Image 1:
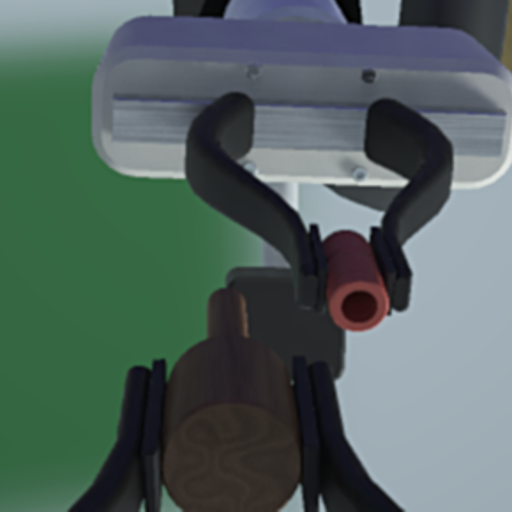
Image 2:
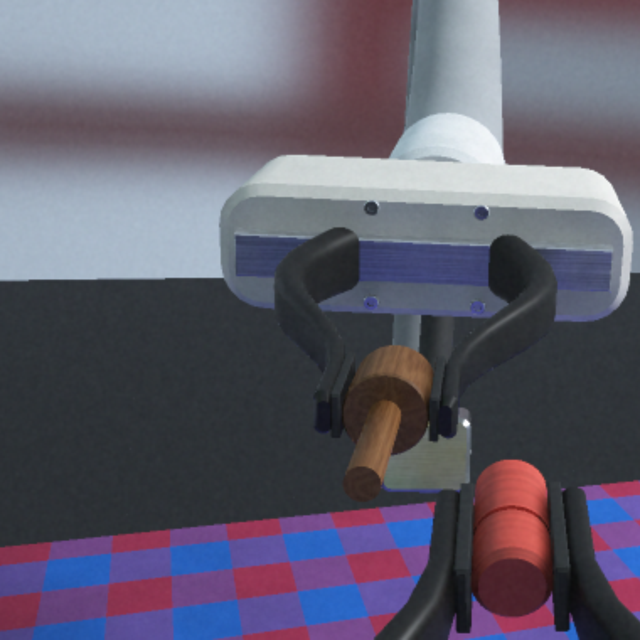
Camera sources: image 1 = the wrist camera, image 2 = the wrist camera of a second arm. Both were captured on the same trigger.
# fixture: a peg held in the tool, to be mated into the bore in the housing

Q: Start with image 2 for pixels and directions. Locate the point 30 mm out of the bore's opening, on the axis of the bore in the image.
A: (509, 403)
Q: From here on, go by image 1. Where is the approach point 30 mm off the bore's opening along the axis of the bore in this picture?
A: (385, 398)
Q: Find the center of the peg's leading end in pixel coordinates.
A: (226, 305)
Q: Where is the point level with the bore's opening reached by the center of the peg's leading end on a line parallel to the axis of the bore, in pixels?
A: (225, 273)
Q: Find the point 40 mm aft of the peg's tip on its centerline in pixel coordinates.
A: (230, 424)
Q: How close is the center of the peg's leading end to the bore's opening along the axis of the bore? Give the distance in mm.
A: 12 mm
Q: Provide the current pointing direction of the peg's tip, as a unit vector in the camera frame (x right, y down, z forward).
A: [-0.03, -0.19, 0.98]
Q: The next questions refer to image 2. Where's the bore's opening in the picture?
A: (510, 489)
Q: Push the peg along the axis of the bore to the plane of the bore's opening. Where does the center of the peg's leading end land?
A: (351, 525)
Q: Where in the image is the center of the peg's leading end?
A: (362, 484)
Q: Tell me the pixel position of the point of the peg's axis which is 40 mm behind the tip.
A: (390, 399)
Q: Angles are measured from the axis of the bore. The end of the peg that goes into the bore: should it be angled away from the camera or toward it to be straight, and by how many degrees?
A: Away from the camera, 5°
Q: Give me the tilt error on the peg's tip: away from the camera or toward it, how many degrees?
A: Toward the camera, 5°
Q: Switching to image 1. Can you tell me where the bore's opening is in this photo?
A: (359, 306)
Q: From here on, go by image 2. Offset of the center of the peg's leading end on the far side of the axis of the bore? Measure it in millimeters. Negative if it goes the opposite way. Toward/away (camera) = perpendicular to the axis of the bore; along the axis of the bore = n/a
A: 10
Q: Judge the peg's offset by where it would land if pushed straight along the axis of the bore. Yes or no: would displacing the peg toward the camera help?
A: Yes
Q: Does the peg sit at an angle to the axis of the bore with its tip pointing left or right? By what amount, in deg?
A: Left, 1°
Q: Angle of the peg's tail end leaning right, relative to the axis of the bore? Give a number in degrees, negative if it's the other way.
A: 1
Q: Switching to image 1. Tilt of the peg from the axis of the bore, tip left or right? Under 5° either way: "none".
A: none
